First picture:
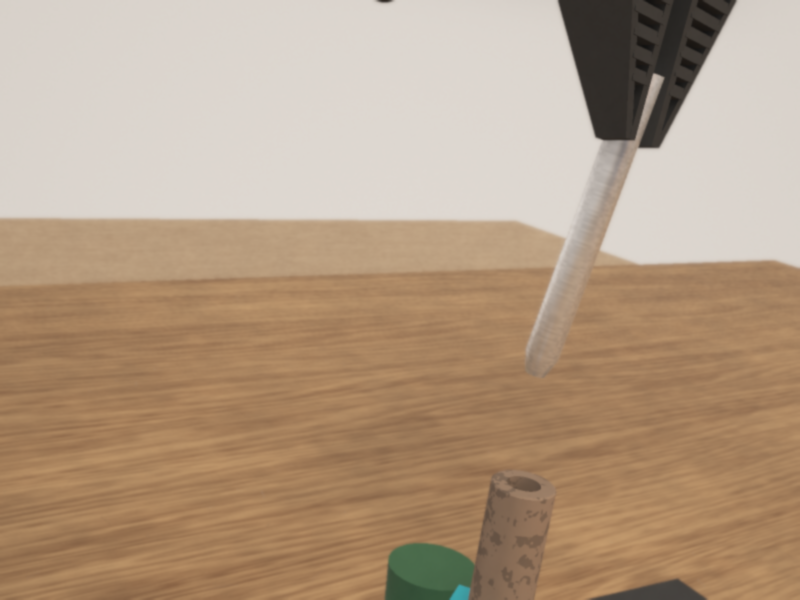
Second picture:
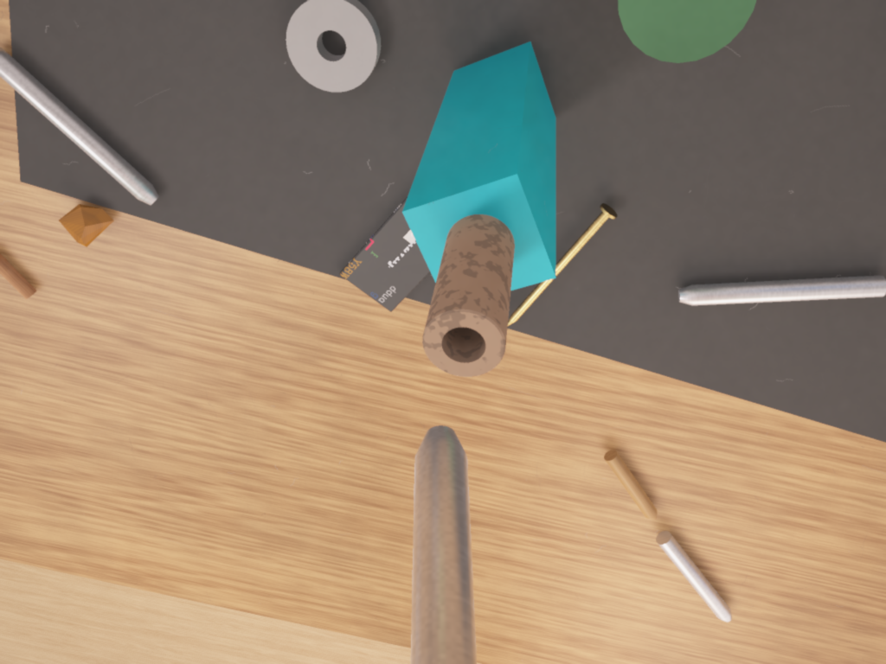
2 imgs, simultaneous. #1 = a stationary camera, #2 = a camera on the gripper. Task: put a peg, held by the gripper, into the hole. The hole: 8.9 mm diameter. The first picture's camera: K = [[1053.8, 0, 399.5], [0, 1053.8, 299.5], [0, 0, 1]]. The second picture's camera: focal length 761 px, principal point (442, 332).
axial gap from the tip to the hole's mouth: 29.3 mm
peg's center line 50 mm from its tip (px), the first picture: (605, 182)
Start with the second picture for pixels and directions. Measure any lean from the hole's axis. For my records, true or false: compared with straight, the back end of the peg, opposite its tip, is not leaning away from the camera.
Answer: False
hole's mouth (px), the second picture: (463, 345)
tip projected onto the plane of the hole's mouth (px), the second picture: (458, 334)
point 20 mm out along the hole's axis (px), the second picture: (452, 410)
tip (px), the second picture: (440, 435)
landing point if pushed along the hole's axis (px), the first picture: (513, 480)
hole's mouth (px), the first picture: (523, 483)
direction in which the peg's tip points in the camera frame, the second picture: [-0.01, -0.66, 0.75]
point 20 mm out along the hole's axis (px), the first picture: (538, 411)
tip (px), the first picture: (534, 373)
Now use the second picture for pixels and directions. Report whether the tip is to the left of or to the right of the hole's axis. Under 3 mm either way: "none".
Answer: none
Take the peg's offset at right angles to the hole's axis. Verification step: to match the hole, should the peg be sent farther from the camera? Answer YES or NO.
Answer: YES
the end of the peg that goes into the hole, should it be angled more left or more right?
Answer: right
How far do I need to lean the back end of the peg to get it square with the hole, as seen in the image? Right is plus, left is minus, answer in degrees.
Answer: -8°
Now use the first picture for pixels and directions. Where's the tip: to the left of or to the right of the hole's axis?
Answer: left
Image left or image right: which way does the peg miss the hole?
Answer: Image left
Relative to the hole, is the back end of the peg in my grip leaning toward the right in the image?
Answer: Yes
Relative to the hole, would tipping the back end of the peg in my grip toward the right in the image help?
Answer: No
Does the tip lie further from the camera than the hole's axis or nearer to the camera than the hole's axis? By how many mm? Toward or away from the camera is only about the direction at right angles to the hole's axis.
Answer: further, 0.4 mm
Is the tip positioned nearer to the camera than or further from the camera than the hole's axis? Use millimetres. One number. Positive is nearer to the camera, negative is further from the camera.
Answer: -0.4
